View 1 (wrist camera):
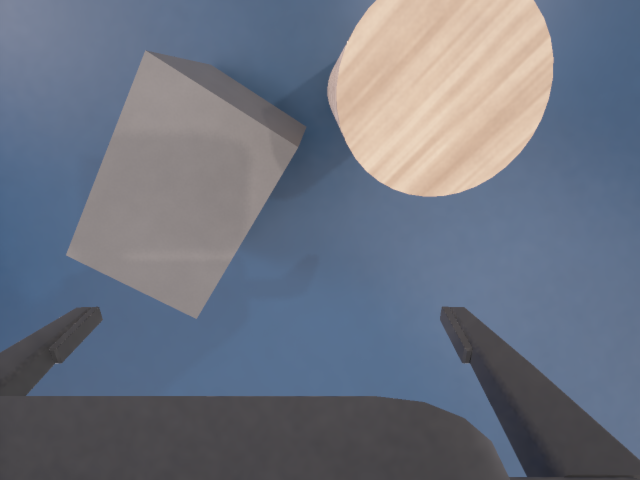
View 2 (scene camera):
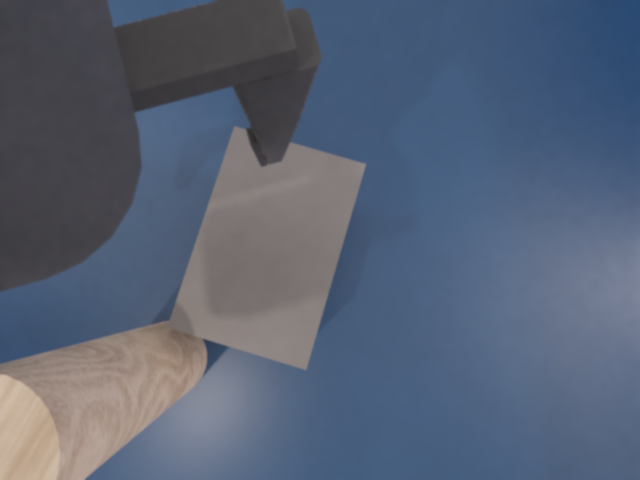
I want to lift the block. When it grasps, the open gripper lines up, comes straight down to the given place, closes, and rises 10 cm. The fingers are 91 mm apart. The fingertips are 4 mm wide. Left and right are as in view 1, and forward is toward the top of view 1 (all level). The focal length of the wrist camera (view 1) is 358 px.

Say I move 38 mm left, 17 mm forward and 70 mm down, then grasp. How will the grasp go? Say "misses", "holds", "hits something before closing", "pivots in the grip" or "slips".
holds

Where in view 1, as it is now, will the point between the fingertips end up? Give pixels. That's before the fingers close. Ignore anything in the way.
[202, 185]

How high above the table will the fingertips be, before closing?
39 mm
